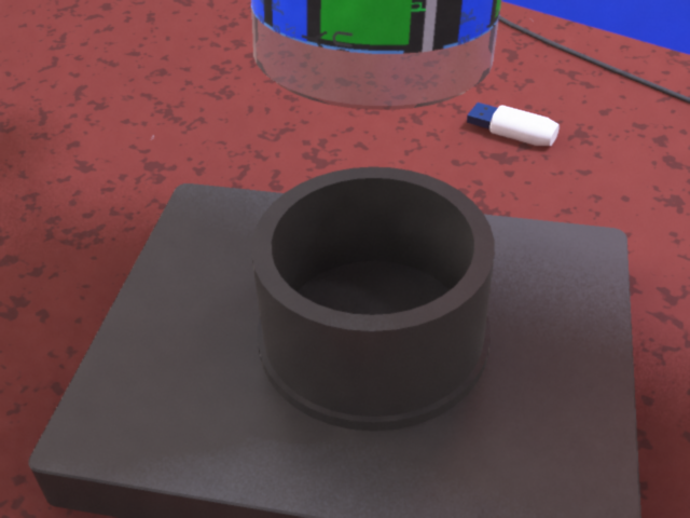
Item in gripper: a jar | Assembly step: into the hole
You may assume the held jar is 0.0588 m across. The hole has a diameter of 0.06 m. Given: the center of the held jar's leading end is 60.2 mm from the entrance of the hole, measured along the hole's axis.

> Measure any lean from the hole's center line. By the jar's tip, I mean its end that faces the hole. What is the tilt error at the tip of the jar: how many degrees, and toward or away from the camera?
6.9° toward the camera
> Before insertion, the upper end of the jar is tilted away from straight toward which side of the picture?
Right
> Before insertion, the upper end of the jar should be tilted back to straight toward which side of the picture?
Left
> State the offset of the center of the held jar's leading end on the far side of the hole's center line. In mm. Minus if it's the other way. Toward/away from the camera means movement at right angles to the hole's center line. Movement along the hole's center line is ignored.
+0.3
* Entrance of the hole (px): (372, 240)
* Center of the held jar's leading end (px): (372, 59)
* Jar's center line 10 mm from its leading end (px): (374, 20)
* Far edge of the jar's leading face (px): (371, 18)
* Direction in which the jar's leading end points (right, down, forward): [-0.03, 0.80, 0.60]
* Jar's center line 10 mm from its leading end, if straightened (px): (372, 22)
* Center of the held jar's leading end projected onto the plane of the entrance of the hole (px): (374, 239)
